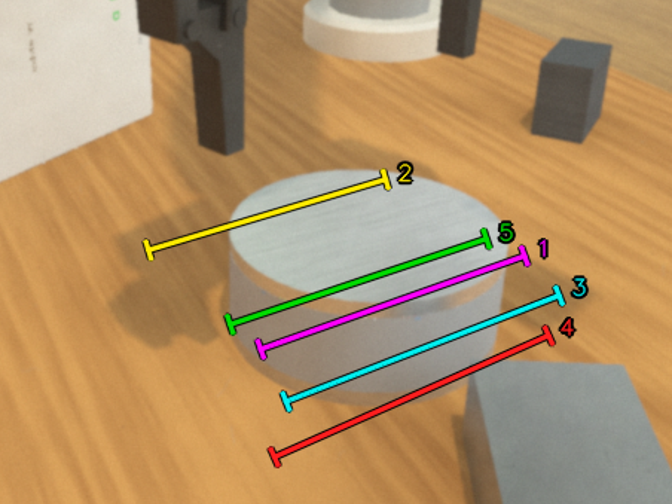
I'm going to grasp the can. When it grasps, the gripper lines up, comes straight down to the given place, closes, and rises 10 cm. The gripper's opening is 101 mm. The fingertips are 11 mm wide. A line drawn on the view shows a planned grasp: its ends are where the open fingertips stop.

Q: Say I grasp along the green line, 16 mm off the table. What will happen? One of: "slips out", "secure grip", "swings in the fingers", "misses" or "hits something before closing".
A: secure grip
